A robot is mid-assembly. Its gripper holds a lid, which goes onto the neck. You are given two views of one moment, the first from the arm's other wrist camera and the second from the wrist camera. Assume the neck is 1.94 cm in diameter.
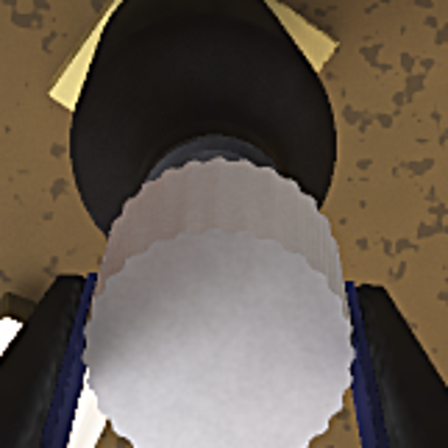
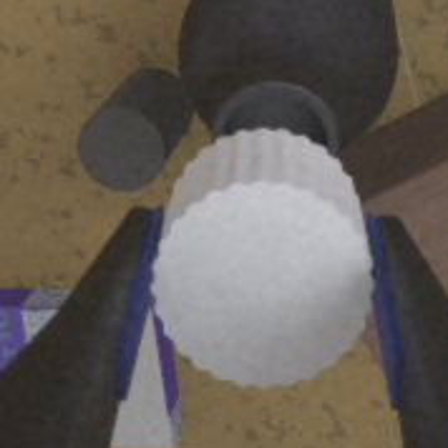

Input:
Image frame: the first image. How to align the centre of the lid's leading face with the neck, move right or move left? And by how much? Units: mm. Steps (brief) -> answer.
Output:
Leading end at (221, 269), neck at (213, 213)
Gap along the axis ≈ 21.7 mm
Pushed straight on, it lands at (213, 210)
Its miss has a component of 0.4 px right
Scale that way ≈ 8.14 px/mm
Offset = 0.4 / 8.14 = 0.0 mm
So: 0.0 mm
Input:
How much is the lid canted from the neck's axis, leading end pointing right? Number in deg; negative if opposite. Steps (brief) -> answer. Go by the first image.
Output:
Leading end at (221, 269)
10 mm back along its center line: (219, 314)
If it were straight, that would be at (226, 303)
The difference has a component of 8.1 px left
At about 10.29 px/mm, that's 8.1 / 10.29 = 0.8 mm
Its back end leans asin(0.8 / 10) = 5° that way, so its leading end points right
So: 5
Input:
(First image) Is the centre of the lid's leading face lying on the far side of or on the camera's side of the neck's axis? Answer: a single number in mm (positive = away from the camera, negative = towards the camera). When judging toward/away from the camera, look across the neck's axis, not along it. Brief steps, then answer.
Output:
The first image: leading end at (221, 269), neck at (213, 213)
The second image: leading end at (264, 220), neck at (275, 142)
Let g be the gap along the axis, d the offset away from the first image's camera, and s the offset to the right in the first image
s ≈ 0.1 mm
In the first image it looks 5.9 mm out along the axis: 0.29 g + 0.96 d = 5.9
In the second image it looks 9.9 mm out along the axis: 0.44 g - 0.86 d + 0.23 s = 9.9
Solving: g = 21.7 mm, d = -0.4 mm
So: -0.4
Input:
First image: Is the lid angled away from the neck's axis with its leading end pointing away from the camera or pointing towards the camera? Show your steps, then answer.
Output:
If it were straight, the lid would be seen about 19° from end-on
It's seen about 26° from end-on
Its back end leans 26 - 19 = 7° away from the camera, so its leading end points towards the camera
So: Towards
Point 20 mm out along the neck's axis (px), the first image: (220, 267)
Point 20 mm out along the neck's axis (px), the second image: (265, 211)
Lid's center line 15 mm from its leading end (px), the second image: (263, 274)
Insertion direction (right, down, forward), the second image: [0.08, -0.29, 0.95]
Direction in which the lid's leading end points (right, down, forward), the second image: [0.01, -0.18, 0.98]
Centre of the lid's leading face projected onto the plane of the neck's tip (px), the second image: (275, 145)
